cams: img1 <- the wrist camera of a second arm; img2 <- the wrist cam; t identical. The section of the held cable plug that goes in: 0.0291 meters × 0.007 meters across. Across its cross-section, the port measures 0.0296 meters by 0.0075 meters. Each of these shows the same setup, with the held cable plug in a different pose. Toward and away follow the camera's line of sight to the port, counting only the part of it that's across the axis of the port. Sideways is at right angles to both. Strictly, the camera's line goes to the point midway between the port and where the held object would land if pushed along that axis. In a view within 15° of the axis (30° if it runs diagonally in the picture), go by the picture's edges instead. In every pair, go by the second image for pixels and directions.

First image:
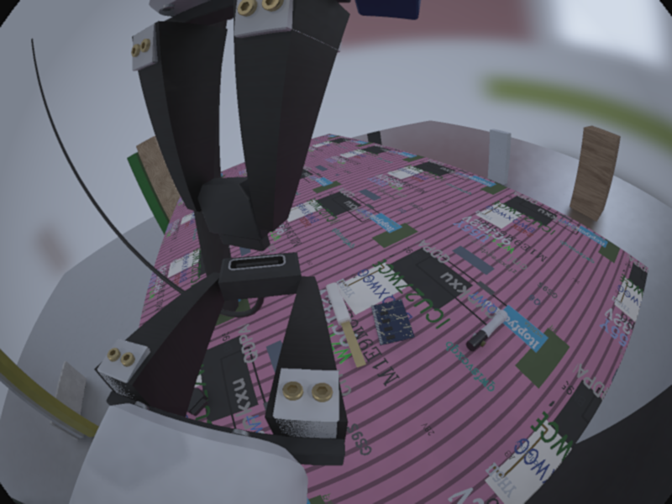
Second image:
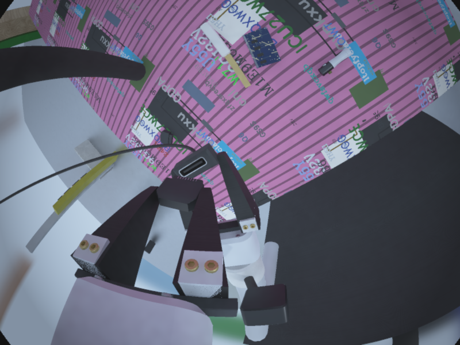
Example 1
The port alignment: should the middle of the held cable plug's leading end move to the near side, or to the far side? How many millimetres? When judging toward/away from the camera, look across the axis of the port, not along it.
5 mm to the near side
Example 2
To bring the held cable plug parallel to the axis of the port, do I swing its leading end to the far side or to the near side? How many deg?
5° to the far side
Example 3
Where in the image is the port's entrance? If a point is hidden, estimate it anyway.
(192,167)
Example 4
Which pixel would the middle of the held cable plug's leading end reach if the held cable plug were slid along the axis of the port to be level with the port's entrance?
(191,172)
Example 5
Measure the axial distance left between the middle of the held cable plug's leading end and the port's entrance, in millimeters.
15

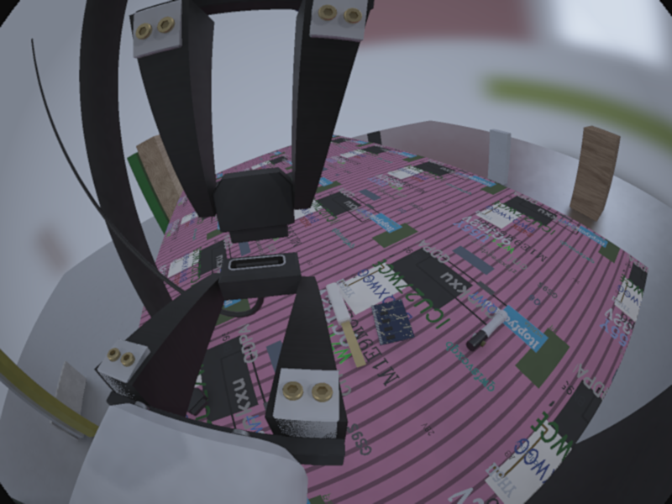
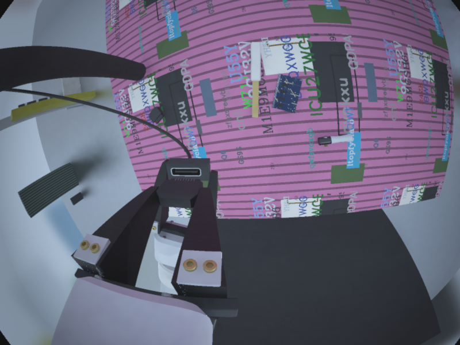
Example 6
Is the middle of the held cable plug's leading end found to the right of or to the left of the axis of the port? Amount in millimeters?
4 mm right
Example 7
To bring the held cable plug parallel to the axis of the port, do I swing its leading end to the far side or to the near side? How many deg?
1° to the near side
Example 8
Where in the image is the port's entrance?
(185,172)
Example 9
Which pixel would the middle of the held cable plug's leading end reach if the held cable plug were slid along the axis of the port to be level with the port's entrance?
(189,173)
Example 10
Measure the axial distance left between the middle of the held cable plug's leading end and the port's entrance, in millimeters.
17

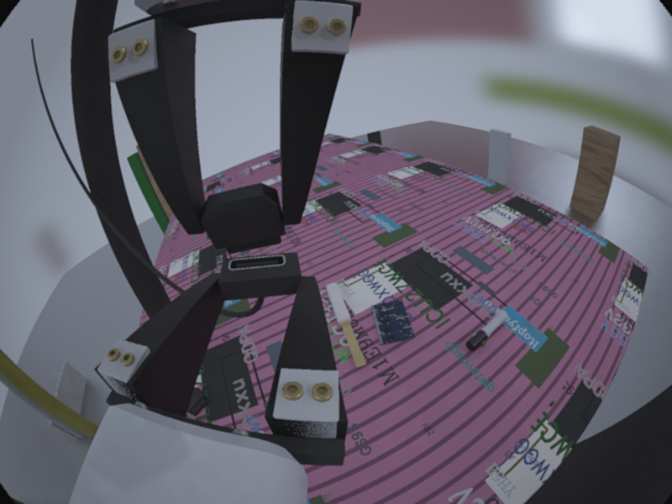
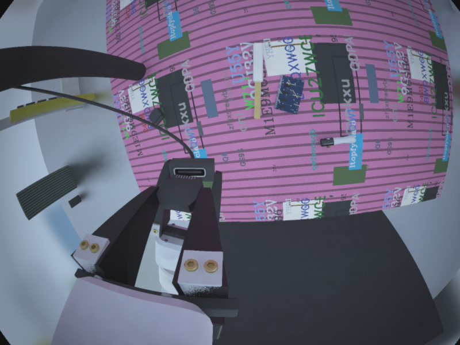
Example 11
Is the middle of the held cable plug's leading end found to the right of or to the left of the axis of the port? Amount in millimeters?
0 mm
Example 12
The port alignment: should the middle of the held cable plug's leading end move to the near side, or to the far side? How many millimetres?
0 mm
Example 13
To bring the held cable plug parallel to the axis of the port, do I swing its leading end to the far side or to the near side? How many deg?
17° to the far side
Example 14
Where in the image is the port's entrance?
(189,172)
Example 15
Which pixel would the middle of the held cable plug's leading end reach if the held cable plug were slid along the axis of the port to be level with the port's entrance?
(189,172)
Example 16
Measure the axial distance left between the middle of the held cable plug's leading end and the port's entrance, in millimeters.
12

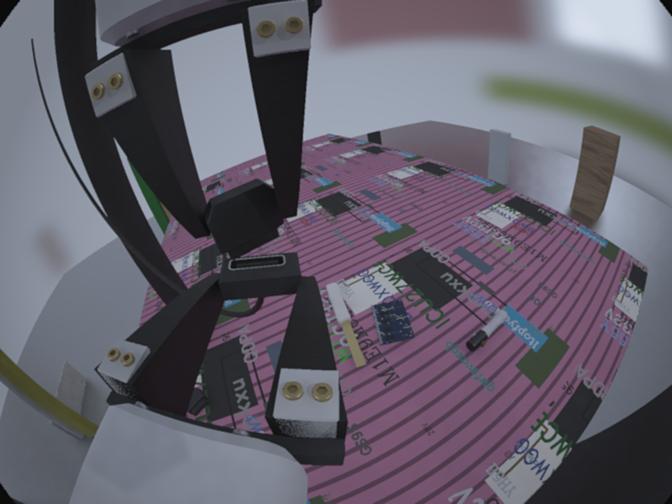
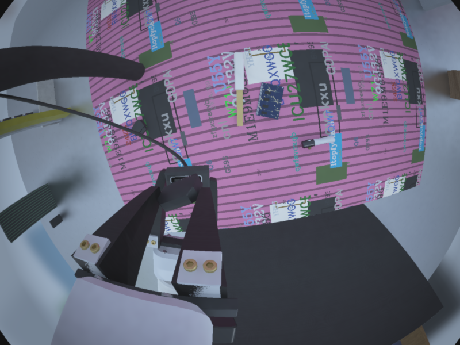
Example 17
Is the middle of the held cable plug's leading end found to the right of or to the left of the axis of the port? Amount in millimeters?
1 mm left
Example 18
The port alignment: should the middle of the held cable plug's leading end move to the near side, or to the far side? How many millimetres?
3 mm to the far side
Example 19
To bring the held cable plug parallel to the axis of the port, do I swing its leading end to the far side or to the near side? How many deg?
7° to the far side
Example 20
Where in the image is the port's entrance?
(186,180)
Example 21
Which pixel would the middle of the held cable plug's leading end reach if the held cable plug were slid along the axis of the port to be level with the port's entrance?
(185,177)
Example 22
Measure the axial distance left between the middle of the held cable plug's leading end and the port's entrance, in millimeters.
9

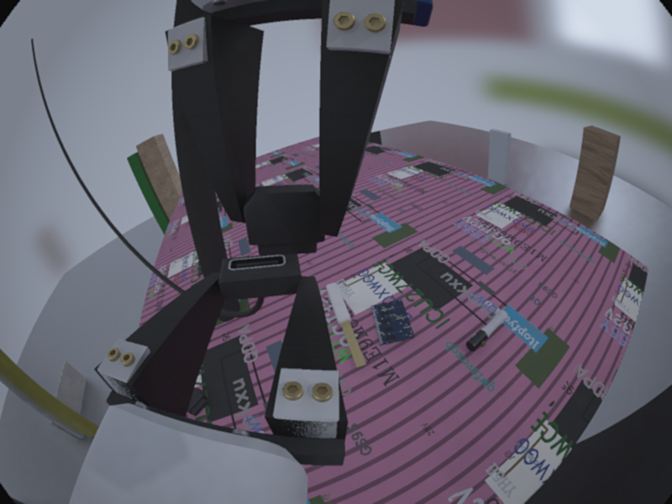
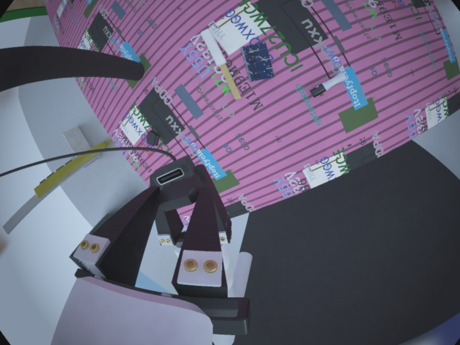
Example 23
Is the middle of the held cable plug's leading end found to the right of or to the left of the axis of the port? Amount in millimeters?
15 mm right
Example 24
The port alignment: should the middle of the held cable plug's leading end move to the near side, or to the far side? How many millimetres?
11 mm to the far side
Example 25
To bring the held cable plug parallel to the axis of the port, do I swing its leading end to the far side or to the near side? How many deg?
0°
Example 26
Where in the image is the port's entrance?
(169,176)
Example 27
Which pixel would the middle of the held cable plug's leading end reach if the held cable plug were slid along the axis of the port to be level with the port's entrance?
(187,175)
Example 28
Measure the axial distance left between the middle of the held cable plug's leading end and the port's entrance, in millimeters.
10

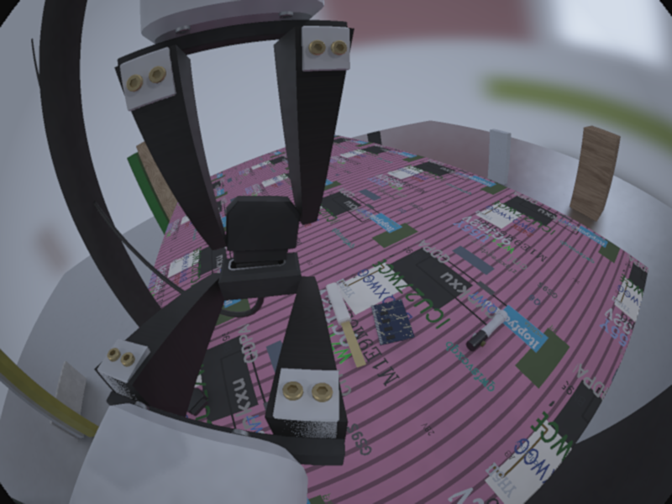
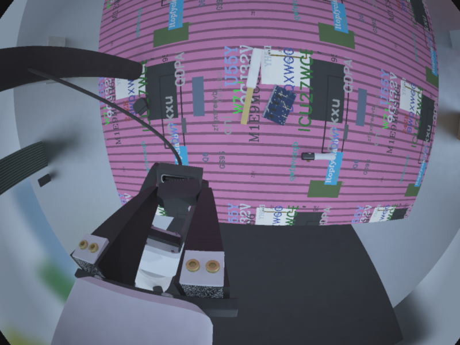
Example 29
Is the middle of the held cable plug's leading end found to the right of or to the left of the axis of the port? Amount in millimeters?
2 mm right
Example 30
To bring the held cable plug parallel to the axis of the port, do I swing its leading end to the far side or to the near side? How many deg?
8° to the near side
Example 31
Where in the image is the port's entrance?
(177,180)
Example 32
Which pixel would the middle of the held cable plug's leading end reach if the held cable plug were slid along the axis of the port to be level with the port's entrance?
(179,180)
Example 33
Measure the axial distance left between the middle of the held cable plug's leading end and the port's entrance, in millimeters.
3
